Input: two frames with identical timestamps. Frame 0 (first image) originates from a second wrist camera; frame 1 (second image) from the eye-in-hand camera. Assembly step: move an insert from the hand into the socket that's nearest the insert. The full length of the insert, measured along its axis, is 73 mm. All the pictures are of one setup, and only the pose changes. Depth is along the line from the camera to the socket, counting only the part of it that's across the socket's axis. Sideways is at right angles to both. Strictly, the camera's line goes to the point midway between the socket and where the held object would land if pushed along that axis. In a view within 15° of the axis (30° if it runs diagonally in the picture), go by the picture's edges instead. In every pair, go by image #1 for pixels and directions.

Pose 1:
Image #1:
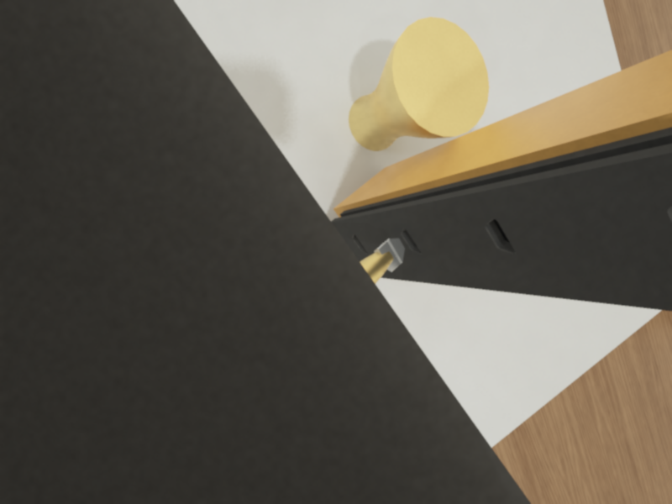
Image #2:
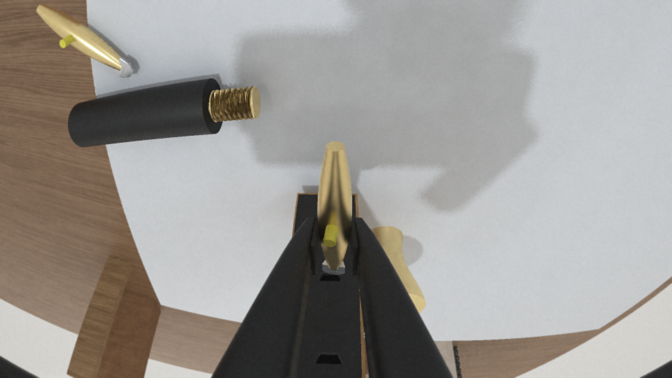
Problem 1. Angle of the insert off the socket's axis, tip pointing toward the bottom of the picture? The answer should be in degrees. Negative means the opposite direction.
0

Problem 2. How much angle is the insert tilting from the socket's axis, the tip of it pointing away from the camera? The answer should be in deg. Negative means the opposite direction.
0

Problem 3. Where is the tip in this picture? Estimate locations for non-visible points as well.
(400, 243)

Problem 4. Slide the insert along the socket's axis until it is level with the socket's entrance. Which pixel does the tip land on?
(406, 237)

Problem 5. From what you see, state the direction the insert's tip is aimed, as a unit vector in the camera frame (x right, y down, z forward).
[0.73, -0.62, 0.31]

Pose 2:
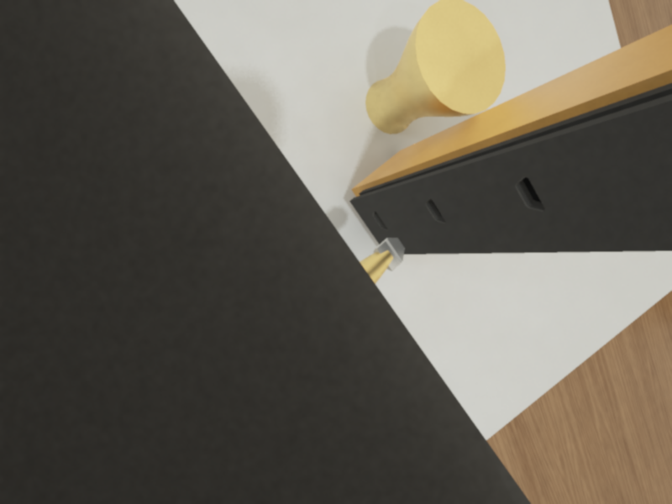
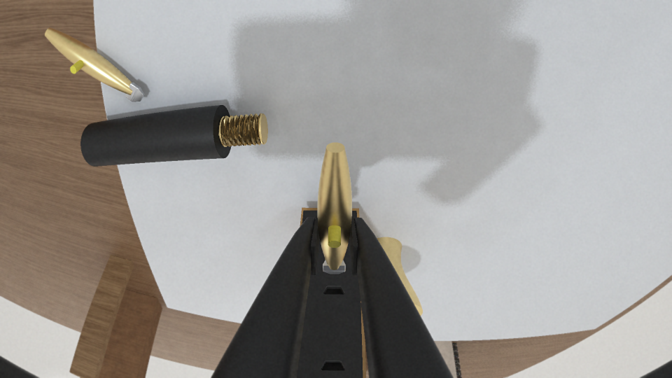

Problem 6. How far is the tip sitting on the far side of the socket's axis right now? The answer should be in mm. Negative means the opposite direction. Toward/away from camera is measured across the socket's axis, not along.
0.0

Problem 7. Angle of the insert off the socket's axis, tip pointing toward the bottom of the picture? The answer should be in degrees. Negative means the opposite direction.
0

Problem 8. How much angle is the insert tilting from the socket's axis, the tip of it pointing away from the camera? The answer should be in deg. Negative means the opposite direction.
0

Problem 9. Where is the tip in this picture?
(399, 243)

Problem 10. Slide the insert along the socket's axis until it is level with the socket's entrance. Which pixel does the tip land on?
(434, 211)

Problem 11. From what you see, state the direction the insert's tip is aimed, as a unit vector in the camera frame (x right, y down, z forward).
[0.72, -0.62, 0.32]

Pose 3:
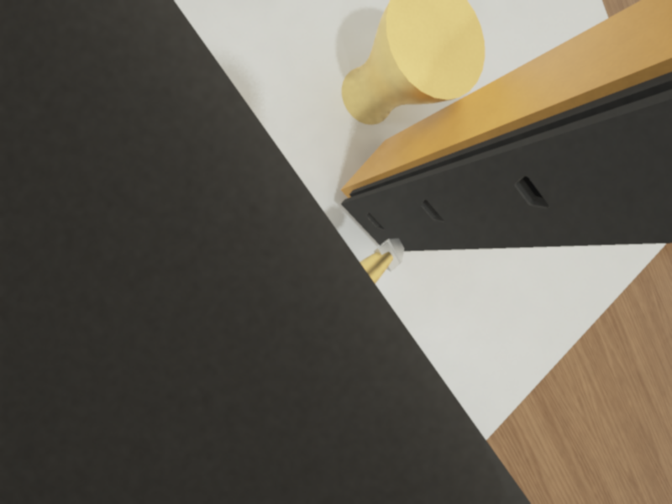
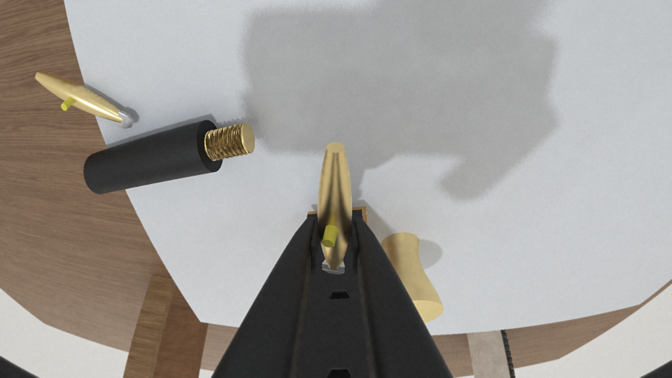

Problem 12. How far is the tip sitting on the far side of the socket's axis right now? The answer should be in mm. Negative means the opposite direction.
+4.4

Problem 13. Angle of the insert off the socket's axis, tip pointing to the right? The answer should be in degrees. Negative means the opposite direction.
+8

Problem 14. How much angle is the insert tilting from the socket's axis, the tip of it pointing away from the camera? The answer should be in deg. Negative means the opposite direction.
+4

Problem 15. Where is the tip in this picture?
(399, 243)

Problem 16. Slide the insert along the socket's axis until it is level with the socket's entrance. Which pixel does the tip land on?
(423, 213)

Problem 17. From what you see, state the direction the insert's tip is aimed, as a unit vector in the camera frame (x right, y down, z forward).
[0.72, -0.62, 0.32]
